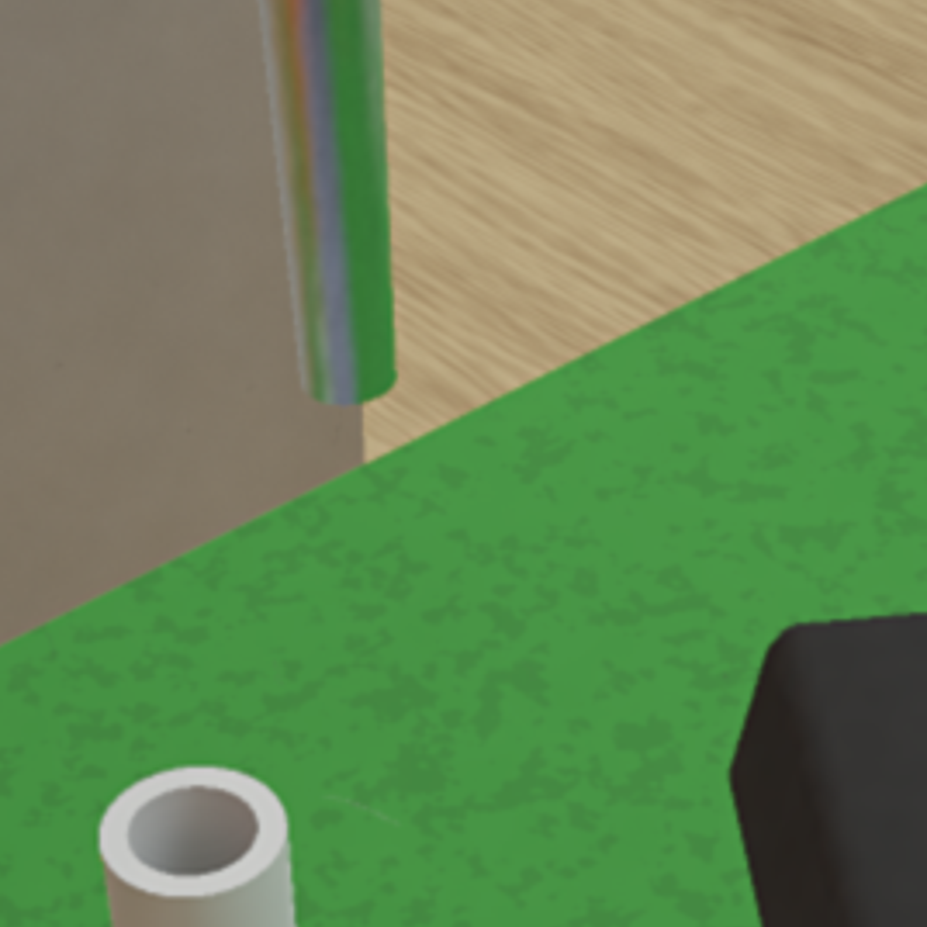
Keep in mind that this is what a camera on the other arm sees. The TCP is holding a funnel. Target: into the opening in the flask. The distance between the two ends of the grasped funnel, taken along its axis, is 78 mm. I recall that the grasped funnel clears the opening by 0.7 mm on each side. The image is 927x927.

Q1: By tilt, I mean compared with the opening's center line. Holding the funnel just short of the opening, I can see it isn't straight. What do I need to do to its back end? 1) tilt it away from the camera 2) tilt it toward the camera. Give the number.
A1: 2
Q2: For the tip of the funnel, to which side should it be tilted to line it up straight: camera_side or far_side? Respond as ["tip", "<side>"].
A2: ["tip", "far_side"]
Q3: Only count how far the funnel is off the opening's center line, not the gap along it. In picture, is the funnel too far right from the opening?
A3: Yes
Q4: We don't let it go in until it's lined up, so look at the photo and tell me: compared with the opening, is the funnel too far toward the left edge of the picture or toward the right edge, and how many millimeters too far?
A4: Toward the right edge, 13 mm
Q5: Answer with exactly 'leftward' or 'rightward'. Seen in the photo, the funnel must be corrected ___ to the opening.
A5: leftward
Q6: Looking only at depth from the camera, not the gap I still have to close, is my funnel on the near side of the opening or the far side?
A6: It's on the far side.
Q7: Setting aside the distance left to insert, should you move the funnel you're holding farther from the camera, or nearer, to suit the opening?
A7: Nearer
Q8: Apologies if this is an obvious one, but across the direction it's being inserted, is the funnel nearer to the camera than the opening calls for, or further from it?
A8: further
